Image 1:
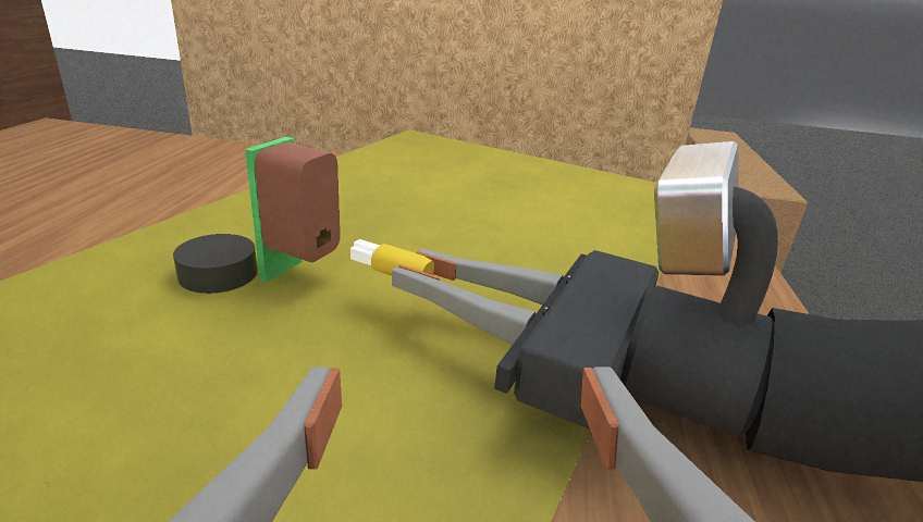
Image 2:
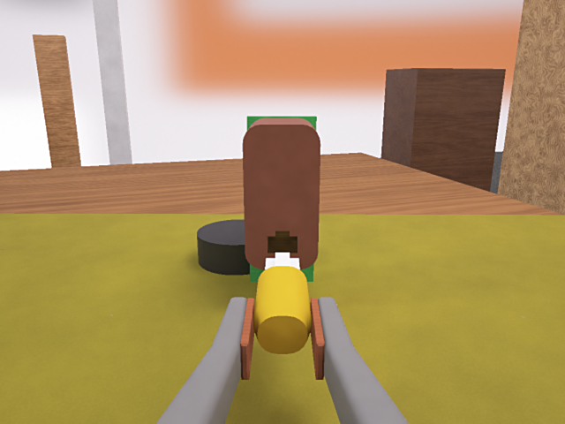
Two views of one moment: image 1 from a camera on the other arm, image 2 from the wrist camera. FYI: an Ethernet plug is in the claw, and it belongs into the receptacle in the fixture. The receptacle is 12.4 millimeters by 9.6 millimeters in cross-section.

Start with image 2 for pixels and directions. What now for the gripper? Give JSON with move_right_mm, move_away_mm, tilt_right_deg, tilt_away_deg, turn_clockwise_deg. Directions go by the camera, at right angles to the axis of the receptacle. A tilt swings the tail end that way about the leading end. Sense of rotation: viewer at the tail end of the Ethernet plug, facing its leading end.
{"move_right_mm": 0.0, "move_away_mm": -0.1, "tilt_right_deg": 0, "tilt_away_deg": 0, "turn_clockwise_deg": 0}
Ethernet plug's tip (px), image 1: [356, 249]
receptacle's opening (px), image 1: [323, 239]
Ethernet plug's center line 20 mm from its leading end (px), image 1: [386, 259]
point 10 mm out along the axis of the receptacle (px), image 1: [337, 243]
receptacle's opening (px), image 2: [282, 244]
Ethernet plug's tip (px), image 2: [282, 266]
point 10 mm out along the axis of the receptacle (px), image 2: [282, 253]
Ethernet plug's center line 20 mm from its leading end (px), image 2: [282, 291]
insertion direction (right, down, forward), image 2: [0.00, -0.28, 0.96]
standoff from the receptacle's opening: 22.8 mm
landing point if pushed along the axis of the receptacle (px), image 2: [282, 244]
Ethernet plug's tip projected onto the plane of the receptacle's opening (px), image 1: [323, 239]
